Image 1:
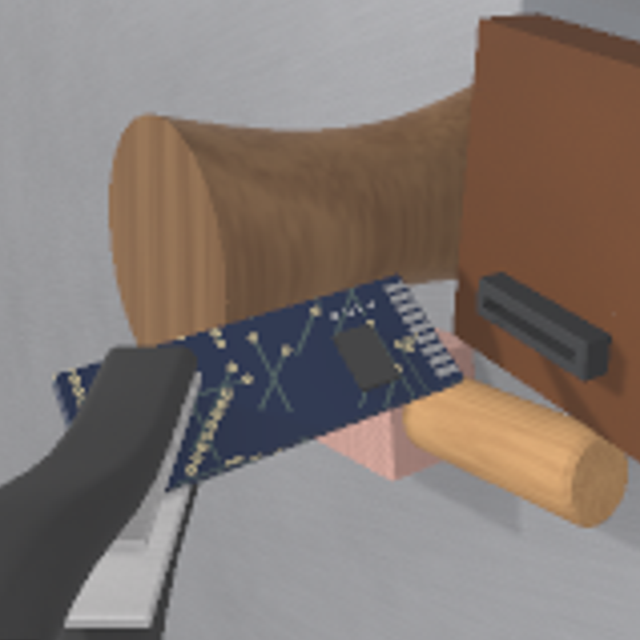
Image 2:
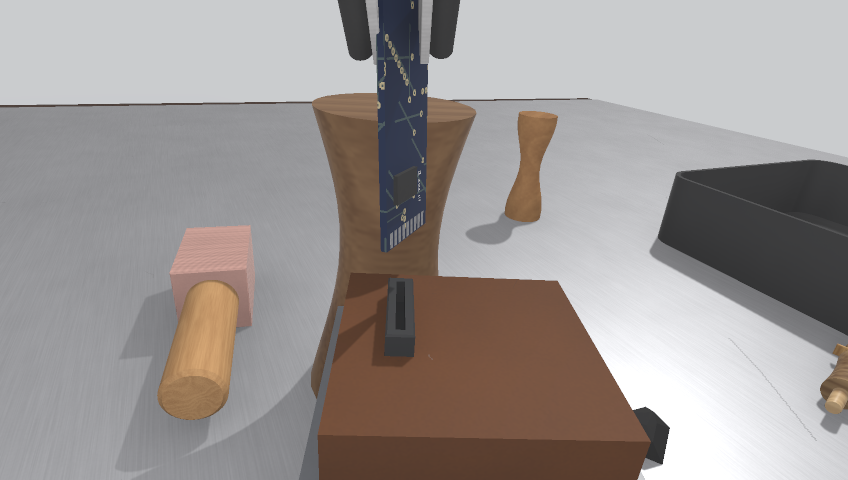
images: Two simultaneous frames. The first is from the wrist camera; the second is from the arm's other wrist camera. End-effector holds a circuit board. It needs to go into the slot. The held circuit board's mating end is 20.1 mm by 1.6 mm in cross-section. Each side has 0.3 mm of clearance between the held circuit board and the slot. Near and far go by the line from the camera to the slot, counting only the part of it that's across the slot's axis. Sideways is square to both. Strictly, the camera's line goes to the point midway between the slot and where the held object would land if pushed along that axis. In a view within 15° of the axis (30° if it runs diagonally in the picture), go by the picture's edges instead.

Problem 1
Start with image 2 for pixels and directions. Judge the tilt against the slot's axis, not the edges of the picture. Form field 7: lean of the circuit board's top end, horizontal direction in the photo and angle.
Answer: Left, 2.9°

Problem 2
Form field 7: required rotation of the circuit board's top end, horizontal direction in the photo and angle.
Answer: Right, 2.9°

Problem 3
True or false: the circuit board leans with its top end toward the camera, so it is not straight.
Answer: False

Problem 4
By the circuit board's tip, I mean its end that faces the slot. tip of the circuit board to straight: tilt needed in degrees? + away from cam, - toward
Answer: +2.1°

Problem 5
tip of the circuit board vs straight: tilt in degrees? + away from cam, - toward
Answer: -2.1°

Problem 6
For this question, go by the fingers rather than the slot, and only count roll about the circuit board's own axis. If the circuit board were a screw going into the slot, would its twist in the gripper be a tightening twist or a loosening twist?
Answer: It would be a tightening twist of 27.0 degrees.

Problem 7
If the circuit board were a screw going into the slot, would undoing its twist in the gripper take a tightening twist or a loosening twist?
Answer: It would take a loosening twist of 27.0 degrees.

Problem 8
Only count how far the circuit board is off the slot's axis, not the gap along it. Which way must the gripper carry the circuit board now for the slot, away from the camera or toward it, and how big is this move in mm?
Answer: Toward the camera, 8 mm.

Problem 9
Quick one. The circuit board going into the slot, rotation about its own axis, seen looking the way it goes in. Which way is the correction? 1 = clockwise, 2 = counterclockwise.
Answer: 2

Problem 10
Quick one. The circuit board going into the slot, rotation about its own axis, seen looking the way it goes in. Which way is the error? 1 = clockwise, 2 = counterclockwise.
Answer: 1

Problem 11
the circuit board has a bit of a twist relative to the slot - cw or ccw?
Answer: cw
